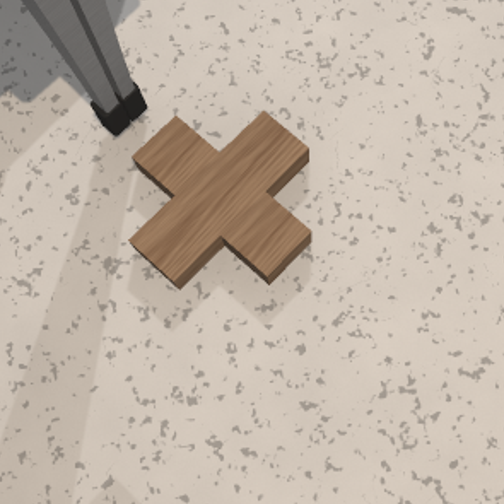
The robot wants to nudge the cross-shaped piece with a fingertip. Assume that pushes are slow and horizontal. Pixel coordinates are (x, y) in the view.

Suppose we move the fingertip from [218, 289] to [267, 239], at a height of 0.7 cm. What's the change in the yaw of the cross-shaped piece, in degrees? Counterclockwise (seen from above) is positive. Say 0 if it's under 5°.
25
